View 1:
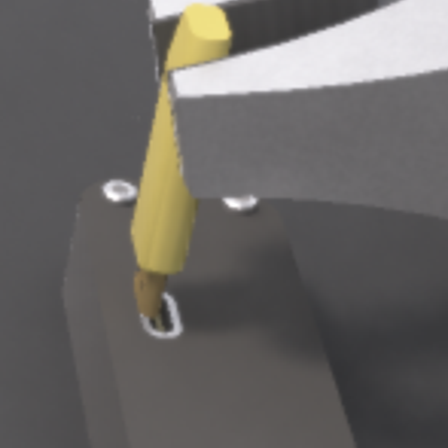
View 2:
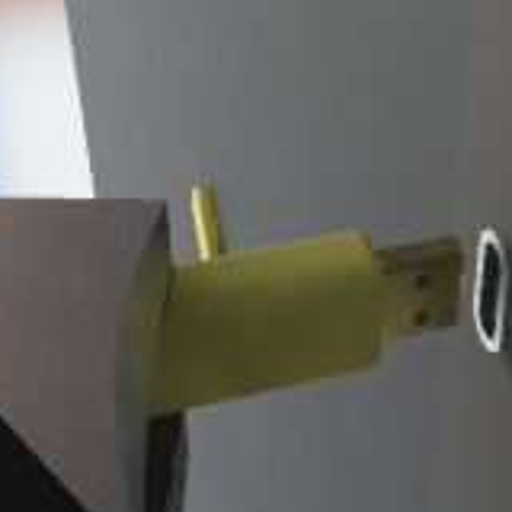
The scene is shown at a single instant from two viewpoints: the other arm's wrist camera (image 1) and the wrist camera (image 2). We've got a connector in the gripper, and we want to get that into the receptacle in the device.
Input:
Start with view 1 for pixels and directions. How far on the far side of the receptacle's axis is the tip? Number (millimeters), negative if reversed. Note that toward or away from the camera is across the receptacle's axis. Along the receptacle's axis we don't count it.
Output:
-0.7

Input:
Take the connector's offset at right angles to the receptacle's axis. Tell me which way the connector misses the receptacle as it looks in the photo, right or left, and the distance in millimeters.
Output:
Left, 2.0 millimeters

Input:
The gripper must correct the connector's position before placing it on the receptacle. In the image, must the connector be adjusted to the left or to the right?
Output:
To the right

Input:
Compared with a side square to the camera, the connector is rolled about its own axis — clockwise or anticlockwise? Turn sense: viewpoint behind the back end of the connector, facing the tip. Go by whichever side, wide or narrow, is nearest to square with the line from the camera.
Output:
Anticlockwise

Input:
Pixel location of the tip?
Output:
(145, 300)

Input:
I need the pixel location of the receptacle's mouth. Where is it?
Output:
(158, 313)

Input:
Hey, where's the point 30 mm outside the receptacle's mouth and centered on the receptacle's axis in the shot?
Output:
(208, 93)

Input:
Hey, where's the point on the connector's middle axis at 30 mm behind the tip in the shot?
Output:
(195, 77)

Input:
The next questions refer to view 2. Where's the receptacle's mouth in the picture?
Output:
(490, 291)

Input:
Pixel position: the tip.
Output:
(456, 280)

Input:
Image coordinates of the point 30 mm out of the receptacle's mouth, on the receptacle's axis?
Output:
(86, 377)

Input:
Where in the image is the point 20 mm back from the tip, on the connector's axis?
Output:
(198, 334)

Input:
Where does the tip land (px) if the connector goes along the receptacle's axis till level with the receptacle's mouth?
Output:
(479, 276)

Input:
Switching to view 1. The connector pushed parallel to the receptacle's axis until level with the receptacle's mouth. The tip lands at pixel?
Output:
(142, 313)
